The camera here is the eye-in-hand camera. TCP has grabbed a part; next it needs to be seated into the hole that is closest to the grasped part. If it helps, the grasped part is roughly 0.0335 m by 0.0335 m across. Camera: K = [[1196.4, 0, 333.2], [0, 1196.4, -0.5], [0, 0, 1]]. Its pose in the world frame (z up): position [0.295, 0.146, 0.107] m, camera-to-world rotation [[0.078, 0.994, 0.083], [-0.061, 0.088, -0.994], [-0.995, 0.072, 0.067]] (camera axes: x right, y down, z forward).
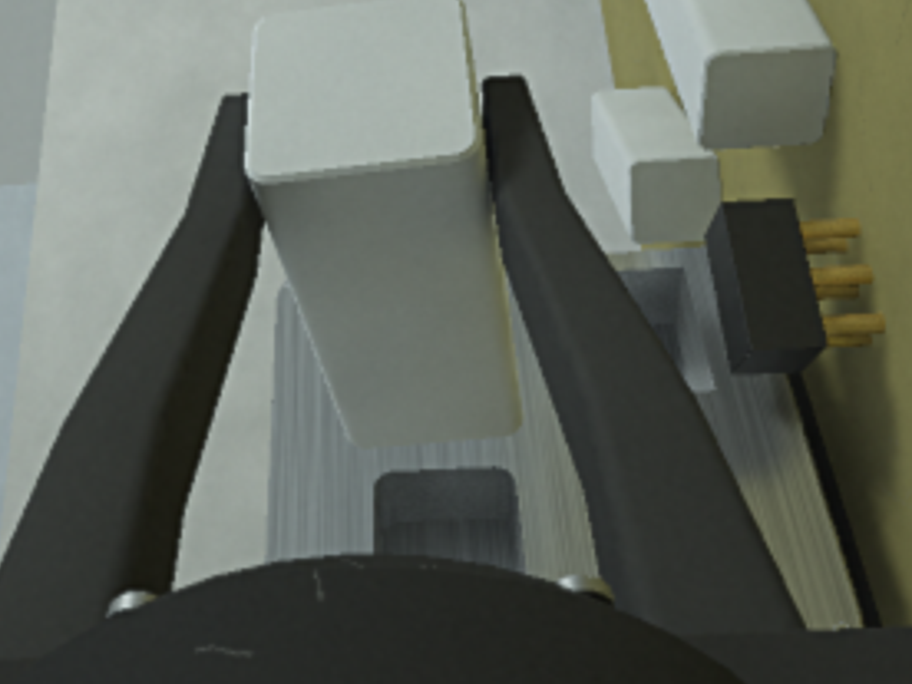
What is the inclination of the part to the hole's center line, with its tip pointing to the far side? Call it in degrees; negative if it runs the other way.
2

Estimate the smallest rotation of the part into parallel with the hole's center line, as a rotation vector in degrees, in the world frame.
[-3, -4, 2]
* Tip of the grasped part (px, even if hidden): [430, 362]
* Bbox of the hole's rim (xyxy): [372, 465, 531, 621]
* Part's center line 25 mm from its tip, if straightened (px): [424, 288]
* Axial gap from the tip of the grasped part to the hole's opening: 81.3 mm

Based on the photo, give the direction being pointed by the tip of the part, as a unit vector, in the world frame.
[0.77, -0.63, -0.08]
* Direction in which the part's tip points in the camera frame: [0.18, 0.70, 0.69]
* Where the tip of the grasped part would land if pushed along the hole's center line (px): [445, 543]
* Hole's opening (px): [447, 540]

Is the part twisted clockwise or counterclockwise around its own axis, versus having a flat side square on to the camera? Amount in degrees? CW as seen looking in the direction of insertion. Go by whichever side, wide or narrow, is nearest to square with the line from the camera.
9° clockwise

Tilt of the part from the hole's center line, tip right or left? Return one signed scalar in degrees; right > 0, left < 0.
5

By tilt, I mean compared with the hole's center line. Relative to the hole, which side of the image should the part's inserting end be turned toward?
Left
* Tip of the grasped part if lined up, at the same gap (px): [433, 359]
